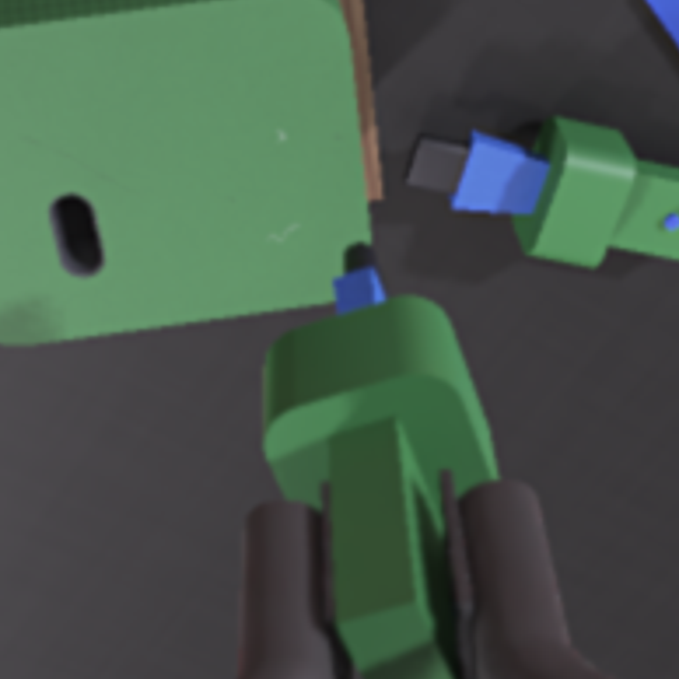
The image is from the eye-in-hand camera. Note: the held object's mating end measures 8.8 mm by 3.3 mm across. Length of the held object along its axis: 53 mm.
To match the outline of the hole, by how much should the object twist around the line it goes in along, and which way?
Clockwise, 13°.
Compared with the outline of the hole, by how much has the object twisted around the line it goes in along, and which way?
Anticlockwise, 13°.
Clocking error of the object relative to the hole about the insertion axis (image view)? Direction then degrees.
CCW 13 deg
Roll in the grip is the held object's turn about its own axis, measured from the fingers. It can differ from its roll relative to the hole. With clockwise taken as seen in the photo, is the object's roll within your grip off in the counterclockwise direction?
Yes
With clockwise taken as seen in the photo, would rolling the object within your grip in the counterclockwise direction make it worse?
Yes
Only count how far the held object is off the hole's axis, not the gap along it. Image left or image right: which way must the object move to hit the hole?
Image left
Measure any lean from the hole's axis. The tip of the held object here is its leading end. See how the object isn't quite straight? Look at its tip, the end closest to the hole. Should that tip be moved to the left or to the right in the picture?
Left
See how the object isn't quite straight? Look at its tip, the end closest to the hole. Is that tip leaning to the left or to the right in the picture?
Right
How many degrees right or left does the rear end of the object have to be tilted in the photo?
4° right.
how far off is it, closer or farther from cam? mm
closer, 7.4 mm
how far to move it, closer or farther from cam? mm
farther, 7.4 mm
